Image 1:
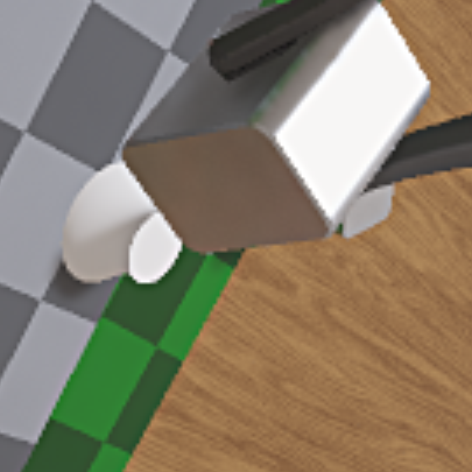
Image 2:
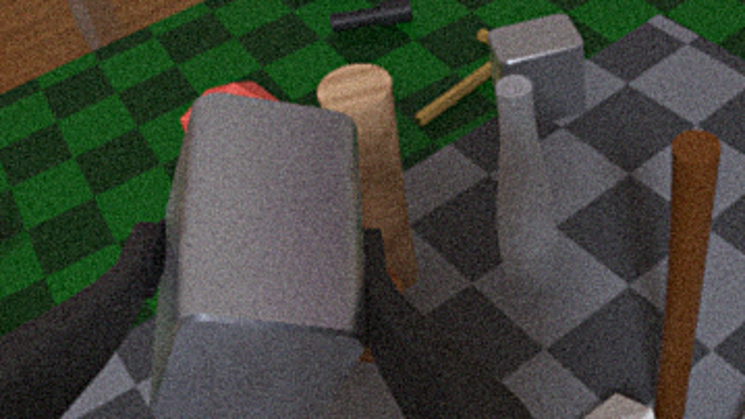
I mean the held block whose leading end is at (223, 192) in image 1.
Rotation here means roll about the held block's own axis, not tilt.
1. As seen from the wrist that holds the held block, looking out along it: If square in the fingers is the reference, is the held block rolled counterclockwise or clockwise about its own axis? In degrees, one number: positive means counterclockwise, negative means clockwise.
-14
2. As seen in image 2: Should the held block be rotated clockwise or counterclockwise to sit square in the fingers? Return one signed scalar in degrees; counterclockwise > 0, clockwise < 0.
+14
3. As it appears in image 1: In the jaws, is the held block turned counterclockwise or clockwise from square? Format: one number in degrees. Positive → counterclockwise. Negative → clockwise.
+14
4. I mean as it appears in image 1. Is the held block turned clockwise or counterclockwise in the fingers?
counterclockwise
